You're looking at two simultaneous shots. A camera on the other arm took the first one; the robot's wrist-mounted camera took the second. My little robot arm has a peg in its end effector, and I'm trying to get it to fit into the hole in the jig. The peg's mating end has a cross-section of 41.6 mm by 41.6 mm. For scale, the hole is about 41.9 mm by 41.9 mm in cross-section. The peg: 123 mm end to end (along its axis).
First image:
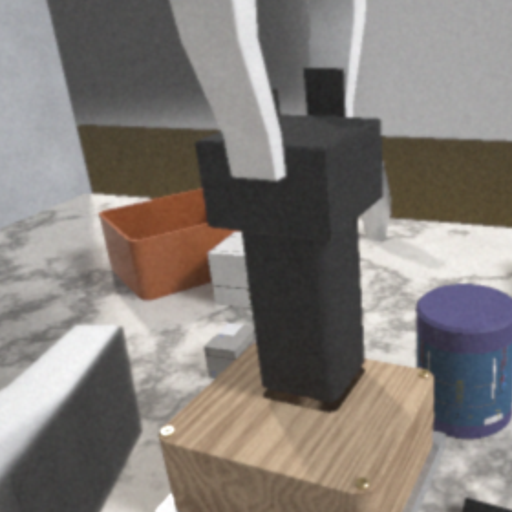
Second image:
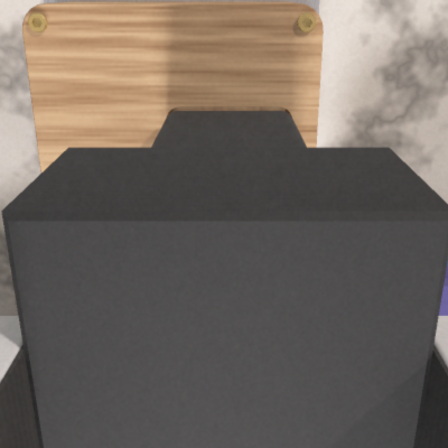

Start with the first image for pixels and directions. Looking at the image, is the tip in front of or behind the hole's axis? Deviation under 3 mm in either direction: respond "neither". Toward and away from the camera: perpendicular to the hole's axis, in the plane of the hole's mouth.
neither
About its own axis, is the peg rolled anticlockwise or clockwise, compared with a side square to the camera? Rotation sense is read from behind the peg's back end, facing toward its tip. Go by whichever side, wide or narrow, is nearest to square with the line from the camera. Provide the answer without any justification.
clockwise
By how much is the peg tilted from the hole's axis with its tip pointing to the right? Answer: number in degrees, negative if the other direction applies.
0
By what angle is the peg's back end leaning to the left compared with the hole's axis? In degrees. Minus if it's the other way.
0
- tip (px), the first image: [314, 372]
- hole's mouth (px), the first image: [315, 382]
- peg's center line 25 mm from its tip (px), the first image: [310, 329]
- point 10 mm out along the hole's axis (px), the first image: [313, 365]
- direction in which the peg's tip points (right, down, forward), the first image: [0.04, 0.90, 0.42]
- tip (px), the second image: [229, 174]
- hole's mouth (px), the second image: [229, 169]
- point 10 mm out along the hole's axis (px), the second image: [229, 177]
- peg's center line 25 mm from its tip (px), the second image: [229, 197]
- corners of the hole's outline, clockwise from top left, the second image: [165, 106], [293, 106], [288, 227], [170, 227]
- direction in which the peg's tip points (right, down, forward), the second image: [0.00, -0.41, 0.91]
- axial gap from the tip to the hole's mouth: 6 mm
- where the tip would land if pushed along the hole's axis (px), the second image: [229, 169]
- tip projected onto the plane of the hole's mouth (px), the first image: [315, 382]
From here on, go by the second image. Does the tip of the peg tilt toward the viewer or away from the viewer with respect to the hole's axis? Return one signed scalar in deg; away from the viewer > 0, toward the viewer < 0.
0
